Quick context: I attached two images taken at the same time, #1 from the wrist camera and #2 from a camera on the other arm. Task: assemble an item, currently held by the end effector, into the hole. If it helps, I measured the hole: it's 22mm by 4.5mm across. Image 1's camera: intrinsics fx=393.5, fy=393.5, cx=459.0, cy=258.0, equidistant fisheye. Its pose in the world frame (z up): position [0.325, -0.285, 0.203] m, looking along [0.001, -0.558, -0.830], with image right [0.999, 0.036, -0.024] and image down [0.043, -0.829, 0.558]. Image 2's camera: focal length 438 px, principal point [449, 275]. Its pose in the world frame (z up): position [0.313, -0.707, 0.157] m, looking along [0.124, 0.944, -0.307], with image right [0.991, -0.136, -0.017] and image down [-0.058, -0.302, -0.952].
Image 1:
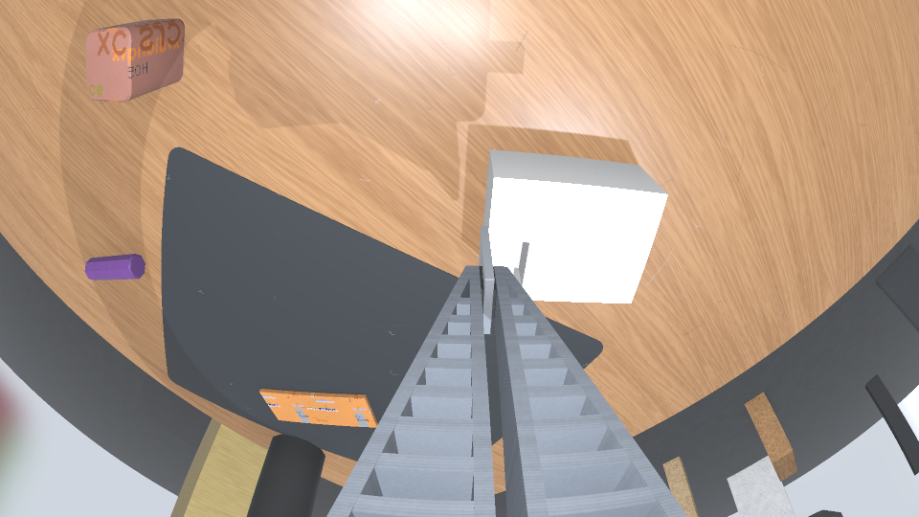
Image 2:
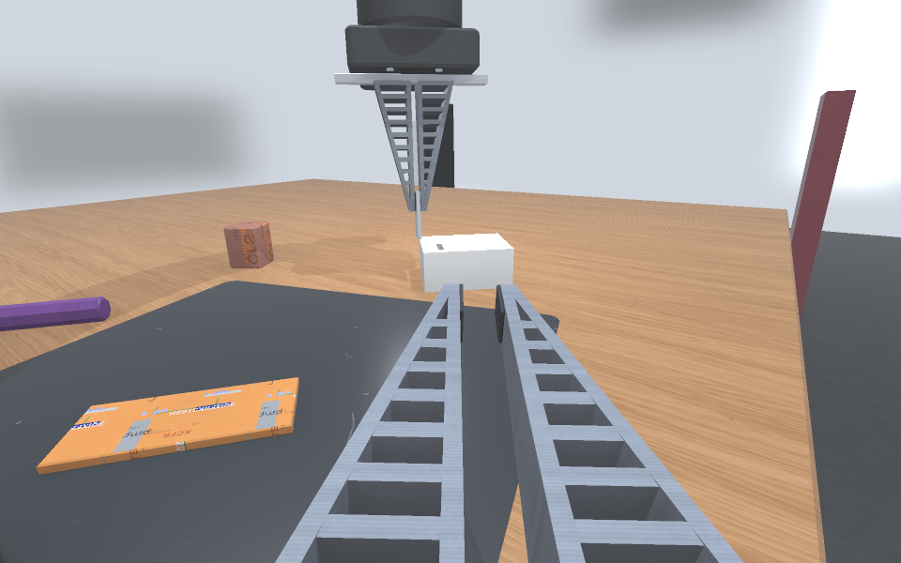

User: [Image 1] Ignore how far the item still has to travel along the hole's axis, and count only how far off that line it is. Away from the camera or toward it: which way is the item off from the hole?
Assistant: toward

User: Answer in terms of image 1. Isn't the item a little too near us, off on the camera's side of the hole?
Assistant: Yes

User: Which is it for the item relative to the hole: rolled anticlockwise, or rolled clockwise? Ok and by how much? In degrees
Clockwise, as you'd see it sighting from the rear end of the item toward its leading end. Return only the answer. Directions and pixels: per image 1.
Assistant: Anticlockwise, 2 degrees

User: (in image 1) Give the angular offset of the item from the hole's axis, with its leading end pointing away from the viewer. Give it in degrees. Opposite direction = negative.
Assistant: 5

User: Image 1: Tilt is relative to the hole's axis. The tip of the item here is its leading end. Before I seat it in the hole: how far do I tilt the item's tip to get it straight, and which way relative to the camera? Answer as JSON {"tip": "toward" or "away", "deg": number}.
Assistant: {"tip": "toward", "deg": 5}

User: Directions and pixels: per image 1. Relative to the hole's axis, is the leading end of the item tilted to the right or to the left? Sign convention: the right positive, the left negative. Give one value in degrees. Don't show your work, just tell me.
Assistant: -1

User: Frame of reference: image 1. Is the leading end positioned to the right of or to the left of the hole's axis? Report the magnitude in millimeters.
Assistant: Left, 13.6 mm
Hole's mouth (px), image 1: [520, 266]
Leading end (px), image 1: [483, 250]
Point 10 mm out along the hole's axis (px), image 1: [523, 281]
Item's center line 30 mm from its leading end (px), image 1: [486, 296]
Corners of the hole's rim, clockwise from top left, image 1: [518, 242], [529, 243], [522, 287], [511, 287]
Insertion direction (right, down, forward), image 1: [0.02, -0.56, 0.83]
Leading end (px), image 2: [418, 237]
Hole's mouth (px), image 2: [440, 246]
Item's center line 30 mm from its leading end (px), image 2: [417, 199]
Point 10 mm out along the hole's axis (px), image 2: [439, 233]
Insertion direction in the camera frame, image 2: [0.02, 0.95, 0.31]
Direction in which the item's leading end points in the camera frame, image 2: [0.02, 0.97, 0.23]
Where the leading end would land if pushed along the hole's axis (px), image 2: [418, 244]
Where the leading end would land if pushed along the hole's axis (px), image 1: [482, 242]
